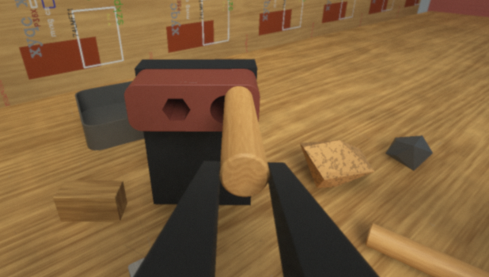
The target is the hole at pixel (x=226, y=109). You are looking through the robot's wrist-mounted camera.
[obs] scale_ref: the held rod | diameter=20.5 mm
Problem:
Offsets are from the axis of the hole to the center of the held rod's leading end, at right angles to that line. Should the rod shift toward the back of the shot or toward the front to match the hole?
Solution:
Toward the back

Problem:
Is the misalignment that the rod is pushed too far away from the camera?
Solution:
No

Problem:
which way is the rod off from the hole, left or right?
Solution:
right

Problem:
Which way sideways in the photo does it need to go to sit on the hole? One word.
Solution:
left

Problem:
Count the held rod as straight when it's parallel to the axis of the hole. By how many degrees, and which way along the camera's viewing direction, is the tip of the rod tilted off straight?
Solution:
7° away from the camera

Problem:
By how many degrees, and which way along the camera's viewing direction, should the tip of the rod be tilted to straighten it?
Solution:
7° toward the camera

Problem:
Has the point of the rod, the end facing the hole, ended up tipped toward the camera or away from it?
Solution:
Away from it
